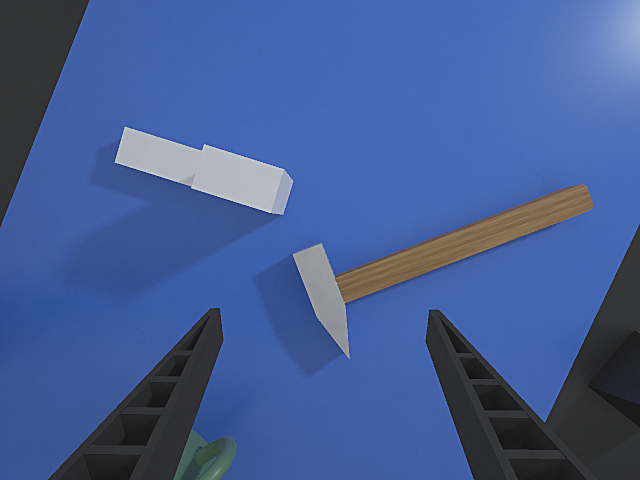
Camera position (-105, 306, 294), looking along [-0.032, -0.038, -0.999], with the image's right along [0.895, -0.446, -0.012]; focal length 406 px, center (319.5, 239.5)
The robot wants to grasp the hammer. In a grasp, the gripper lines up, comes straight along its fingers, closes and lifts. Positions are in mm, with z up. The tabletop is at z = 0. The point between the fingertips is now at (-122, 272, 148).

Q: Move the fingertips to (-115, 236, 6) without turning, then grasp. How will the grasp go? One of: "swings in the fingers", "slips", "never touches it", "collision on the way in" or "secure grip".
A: secure grip
